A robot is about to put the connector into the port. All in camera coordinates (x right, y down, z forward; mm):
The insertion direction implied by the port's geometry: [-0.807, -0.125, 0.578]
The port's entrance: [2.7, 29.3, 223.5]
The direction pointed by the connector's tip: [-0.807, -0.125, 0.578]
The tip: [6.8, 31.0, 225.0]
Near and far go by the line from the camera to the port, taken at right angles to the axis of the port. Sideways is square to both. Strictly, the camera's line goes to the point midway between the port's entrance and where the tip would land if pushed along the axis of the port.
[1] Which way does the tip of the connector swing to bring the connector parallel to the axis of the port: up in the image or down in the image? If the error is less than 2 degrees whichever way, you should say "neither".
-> neither
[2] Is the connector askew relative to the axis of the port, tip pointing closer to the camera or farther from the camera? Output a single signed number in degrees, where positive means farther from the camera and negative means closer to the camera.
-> 0
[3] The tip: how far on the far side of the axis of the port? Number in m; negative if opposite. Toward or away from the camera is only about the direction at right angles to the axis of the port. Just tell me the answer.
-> +0.004
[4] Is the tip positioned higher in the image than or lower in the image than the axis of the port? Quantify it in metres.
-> 0.000 m
